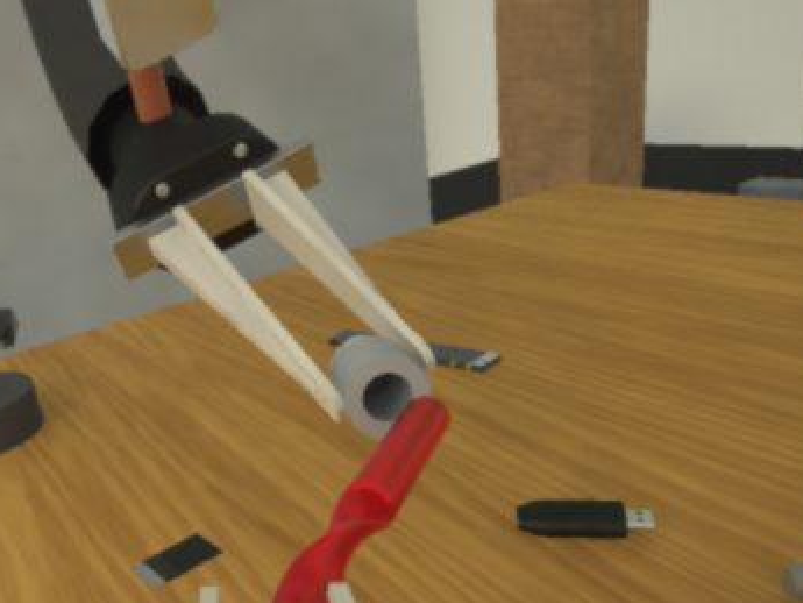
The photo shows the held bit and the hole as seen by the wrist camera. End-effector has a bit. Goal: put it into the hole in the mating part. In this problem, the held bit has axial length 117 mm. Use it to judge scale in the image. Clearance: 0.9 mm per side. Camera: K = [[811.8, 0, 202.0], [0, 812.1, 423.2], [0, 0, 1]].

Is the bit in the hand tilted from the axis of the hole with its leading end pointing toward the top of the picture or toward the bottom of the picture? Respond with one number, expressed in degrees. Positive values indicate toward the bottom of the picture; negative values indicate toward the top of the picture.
-9.6
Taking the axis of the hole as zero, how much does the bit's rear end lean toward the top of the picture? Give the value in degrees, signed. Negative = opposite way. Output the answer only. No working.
-9.6
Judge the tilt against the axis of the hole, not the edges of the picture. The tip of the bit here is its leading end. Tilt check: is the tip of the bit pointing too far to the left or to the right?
right
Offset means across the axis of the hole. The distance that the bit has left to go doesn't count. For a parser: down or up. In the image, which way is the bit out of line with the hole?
down
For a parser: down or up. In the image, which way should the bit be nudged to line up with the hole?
up
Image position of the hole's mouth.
[387, 397]
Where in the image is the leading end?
[428, 415]
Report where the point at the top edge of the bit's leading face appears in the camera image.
[428, 398]
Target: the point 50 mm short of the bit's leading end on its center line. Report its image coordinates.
[371, 501]
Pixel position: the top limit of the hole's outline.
[389, 372]
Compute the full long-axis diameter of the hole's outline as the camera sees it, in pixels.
51 px
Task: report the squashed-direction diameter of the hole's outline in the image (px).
48 px
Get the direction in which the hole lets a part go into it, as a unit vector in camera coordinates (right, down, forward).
[0.02, -0.26, 0.96]
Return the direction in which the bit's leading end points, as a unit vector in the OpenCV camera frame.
[0.47, -0.39, 0.79]
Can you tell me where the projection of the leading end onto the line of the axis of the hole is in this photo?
[394, 405]
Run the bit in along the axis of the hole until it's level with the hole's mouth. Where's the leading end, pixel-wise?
[420, 407]
